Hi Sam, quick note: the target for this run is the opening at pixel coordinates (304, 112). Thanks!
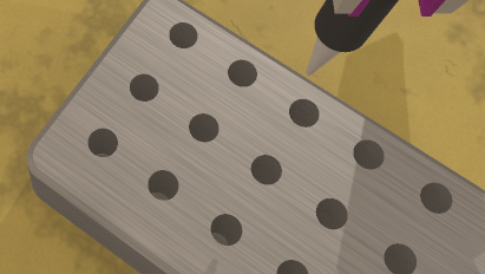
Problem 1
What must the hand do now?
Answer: Shift the grasped dispenser 8.6 mm right and 4.5 mm up in the image. Then push it straight in.

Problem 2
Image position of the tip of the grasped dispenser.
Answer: (308, 72)

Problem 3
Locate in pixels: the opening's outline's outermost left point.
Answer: (289, 113)

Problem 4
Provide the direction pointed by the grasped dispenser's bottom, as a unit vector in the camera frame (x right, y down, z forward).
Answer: [0.00, 0.41, 0.91]

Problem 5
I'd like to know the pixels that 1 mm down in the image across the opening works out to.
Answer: 3.5

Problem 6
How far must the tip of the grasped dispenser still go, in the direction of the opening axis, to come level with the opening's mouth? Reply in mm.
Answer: 41.8 mm

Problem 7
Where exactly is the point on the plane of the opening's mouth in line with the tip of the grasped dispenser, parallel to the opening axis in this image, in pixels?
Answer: (274, 129)

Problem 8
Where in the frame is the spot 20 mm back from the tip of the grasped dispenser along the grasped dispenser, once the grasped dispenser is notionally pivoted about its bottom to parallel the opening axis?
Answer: (330, 37)

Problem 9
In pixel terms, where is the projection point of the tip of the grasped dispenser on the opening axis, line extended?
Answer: (343, 53)
